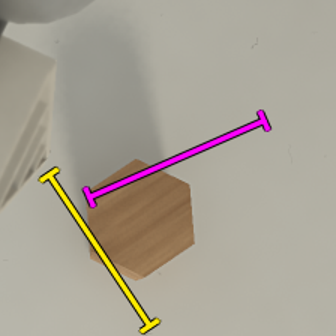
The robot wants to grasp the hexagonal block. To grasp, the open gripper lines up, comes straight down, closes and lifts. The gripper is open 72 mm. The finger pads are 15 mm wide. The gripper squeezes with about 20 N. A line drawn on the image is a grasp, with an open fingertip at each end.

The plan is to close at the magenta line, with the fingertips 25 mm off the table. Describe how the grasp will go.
A finger hits the hexagonal block on the way in.
